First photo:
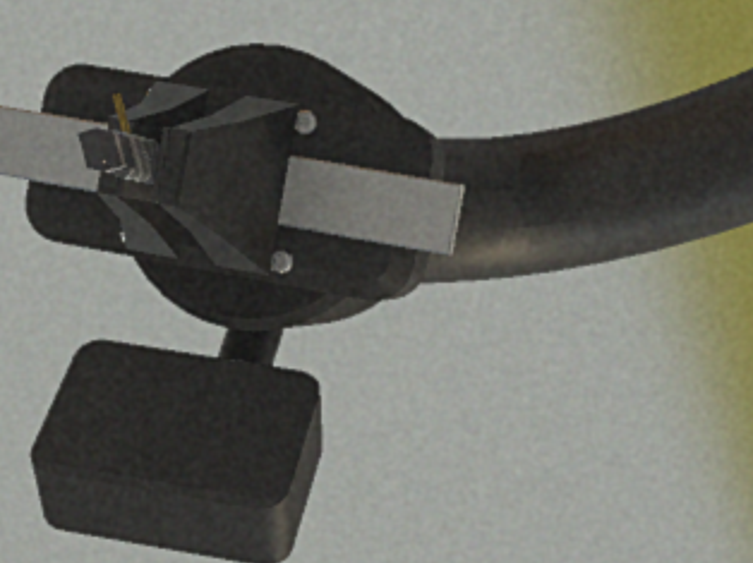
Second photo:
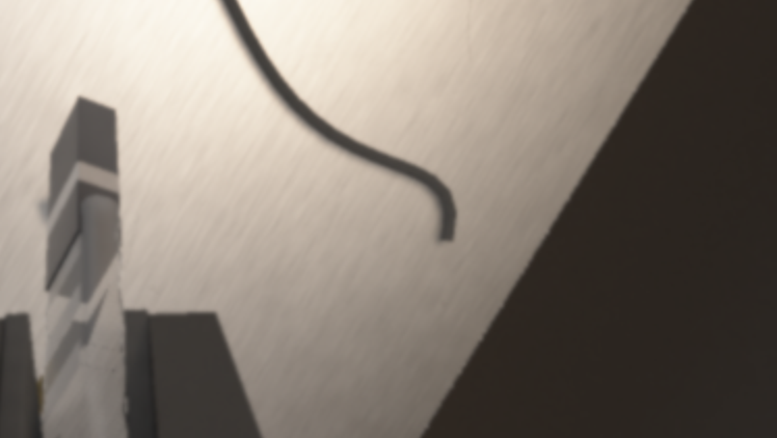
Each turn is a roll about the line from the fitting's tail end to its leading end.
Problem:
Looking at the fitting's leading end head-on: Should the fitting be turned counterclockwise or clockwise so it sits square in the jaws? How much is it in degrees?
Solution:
clockwise, 25.7 deg

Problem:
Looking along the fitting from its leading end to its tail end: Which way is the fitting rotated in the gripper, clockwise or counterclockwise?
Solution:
counterclockwise

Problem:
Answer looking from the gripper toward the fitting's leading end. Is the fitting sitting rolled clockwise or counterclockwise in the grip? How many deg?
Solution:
clockwise, 25.7 deg
